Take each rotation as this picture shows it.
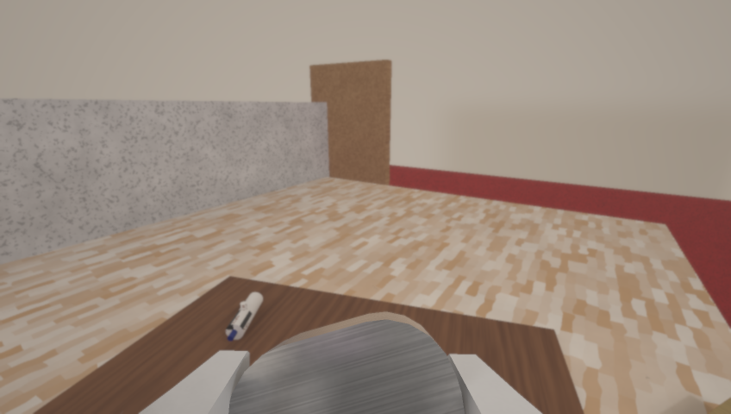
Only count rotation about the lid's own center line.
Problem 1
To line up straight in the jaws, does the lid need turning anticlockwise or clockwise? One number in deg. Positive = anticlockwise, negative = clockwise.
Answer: -17
